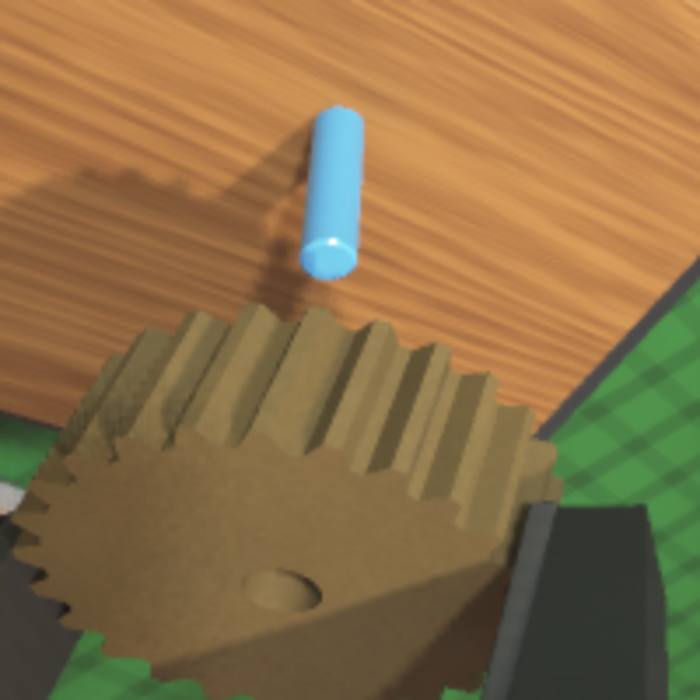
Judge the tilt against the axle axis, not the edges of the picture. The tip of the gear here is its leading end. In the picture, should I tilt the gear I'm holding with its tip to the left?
Yes
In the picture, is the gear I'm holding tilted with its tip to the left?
No
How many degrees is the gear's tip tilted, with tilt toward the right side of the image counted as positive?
15°
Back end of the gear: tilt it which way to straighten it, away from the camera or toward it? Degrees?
Toward the camera, 6°
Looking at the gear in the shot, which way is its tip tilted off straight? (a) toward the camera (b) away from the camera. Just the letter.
a
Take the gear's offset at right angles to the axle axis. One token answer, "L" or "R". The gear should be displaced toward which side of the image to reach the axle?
L
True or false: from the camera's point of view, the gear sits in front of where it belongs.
False
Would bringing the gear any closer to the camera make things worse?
No
